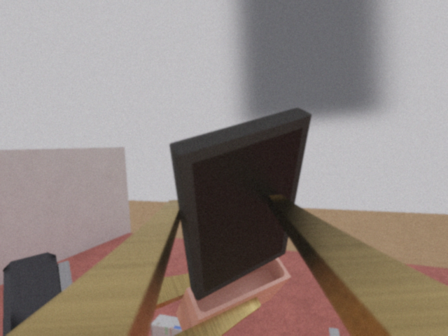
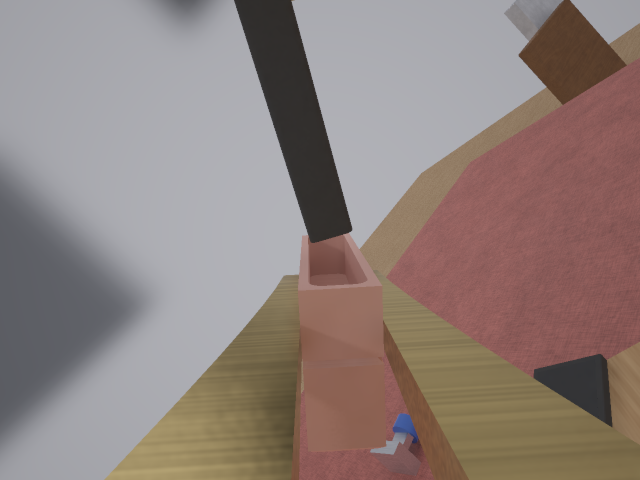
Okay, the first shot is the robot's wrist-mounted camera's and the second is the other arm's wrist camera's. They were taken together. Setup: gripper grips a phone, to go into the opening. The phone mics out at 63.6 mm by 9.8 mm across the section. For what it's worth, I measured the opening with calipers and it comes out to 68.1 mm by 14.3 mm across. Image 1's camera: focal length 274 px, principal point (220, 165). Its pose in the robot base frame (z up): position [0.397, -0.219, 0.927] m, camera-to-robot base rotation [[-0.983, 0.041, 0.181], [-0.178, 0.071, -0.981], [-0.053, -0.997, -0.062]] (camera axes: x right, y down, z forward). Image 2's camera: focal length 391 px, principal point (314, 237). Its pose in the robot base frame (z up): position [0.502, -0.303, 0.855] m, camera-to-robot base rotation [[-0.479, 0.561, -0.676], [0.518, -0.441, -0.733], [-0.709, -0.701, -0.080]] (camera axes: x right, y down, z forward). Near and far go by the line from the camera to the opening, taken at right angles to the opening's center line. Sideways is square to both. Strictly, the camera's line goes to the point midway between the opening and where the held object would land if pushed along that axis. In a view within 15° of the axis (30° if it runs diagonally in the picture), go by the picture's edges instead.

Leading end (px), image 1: (240, 269)
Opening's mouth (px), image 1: (242, 282)
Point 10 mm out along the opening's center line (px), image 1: (247, 275)
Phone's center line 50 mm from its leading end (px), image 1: (243, 210)
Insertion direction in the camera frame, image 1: [-0.26, 0.72, 0.64]
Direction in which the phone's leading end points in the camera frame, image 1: [0.02, 0.81, 0.58]
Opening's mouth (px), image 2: (330, 253)
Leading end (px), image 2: (320, 198)
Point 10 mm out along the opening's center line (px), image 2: (329, 222)
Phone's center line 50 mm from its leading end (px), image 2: (265, 11)
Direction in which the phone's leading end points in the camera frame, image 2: [0.28, 0.89, 0.36]
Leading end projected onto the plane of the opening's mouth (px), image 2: (323, 258)
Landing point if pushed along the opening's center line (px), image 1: (231, 282)
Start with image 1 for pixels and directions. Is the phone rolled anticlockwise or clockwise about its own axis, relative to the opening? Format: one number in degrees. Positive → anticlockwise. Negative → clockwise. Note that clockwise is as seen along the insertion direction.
1
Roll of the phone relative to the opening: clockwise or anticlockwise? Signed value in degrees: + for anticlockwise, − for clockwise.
1
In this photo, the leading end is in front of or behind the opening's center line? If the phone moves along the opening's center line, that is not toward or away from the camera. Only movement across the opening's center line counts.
In front
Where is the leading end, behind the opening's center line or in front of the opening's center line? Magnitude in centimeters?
In front, 0.5 cm
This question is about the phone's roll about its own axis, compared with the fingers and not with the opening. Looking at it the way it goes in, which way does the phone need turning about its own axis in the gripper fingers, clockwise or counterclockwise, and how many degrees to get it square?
26° clockwise
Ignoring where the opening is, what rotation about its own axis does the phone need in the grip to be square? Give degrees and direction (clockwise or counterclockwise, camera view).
26° clockwise
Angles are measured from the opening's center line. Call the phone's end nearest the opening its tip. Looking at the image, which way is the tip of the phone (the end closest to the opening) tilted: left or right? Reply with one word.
right
